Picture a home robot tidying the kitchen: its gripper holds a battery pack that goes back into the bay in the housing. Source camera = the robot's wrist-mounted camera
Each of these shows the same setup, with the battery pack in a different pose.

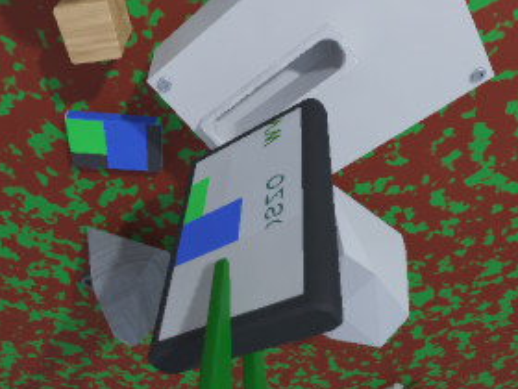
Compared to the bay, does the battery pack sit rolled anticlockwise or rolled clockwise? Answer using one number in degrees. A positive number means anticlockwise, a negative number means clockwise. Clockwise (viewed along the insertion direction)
-3
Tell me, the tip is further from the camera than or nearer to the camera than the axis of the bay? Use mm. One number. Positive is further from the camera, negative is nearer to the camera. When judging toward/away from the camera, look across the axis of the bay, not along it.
+5.8
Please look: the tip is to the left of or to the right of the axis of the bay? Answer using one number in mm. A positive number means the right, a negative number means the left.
-10.9
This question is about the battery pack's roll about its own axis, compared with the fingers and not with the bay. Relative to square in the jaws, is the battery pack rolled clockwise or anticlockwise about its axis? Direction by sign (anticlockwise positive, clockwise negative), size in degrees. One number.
+5
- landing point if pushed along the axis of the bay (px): (252, 112)

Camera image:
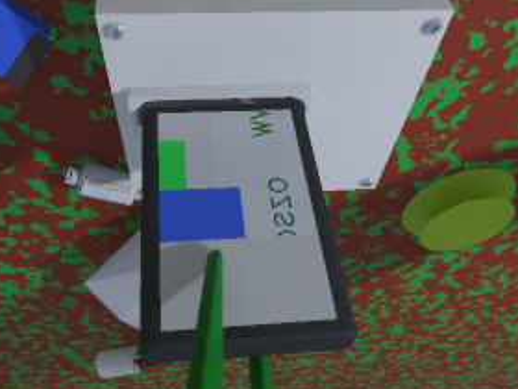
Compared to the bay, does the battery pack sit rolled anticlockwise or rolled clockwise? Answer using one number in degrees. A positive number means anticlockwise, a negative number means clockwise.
0
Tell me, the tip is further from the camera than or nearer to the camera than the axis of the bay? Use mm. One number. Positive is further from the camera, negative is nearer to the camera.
-0.3
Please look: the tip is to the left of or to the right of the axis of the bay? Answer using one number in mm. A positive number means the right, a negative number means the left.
+0.7
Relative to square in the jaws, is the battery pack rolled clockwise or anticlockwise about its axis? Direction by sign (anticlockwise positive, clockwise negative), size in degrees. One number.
-31
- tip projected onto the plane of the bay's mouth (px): (223, 115)
